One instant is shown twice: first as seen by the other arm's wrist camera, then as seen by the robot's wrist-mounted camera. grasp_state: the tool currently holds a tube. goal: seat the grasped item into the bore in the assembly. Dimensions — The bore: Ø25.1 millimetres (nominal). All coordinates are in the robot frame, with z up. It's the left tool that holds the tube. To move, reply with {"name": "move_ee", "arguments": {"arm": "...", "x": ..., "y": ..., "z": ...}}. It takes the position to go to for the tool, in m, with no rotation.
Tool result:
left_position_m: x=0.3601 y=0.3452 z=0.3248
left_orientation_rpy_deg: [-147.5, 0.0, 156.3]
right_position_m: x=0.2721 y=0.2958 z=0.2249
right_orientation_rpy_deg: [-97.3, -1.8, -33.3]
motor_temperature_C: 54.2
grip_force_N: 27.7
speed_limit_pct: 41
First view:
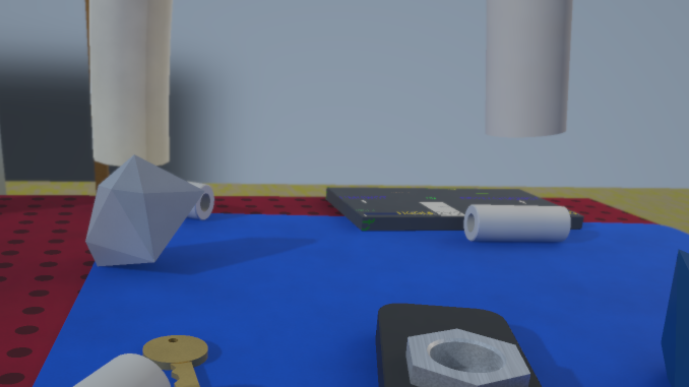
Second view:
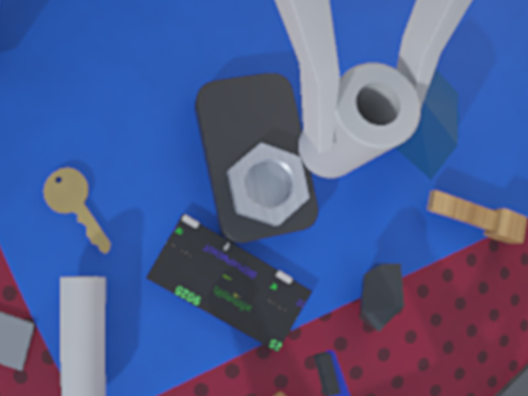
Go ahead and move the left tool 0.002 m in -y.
{"name": "move_ee", "arguments": {"arm": "left", "x": 0.3601, "y": 0.3432, "z": 0.3248}}

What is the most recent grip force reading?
27.7 N
